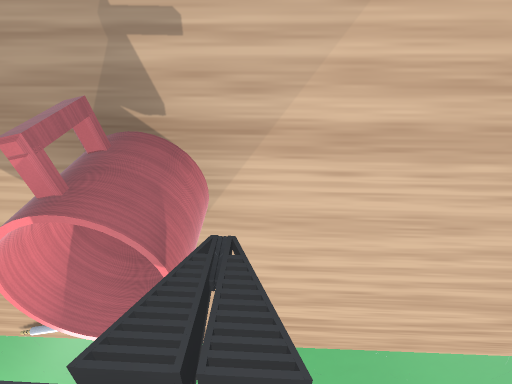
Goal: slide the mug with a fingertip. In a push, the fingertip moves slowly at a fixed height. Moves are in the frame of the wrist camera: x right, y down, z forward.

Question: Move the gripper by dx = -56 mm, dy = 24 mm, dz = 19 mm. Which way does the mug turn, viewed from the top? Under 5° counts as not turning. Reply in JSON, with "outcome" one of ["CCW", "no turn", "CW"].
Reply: {"outcome": "CW"}

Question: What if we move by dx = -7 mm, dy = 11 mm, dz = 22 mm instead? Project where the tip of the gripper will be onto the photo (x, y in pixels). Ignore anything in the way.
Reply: (214, 254)

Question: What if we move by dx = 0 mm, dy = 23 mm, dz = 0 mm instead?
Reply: (223, 289)

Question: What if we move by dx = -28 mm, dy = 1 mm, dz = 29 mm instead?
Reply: (178, 233)

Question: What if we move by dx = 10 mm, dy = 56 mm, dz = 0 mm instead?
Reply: (245, 362)

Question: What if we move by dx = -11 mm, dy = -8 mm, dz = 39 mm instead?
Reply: (212, 217)

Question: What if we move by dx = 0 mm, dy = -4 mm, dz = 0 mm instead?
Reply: (223, 231)
